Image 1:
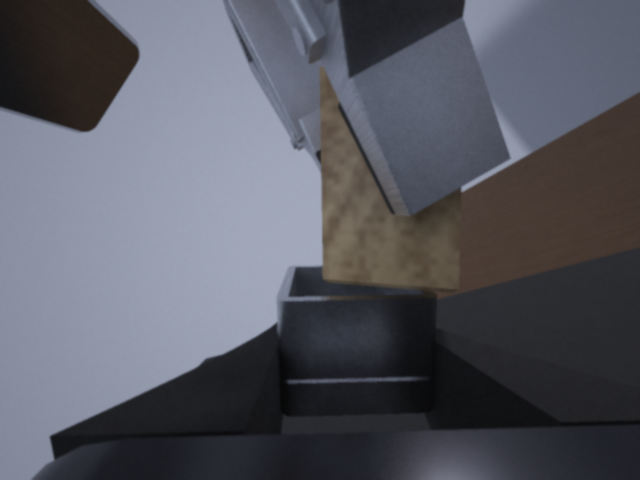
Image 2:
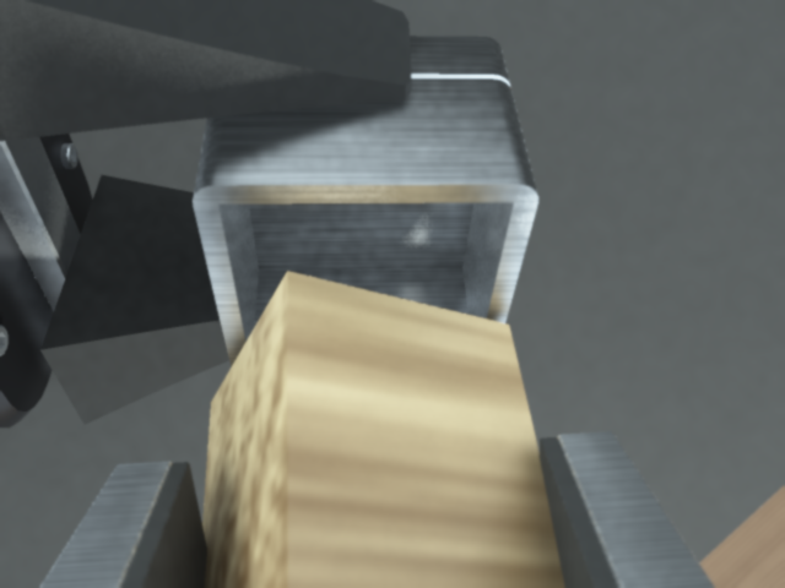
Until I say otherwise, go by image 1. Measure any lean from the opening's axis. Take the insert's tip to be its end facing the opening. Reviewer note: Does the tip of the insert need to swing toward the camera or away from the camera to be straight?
The tip needs to swing 2° away from the camera.

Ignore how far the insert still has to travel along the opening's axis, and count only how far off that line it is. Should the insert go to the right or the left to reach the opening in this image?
The left

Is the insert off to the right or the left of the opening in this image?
The right

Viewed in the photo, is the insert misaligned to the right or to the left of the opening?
Right
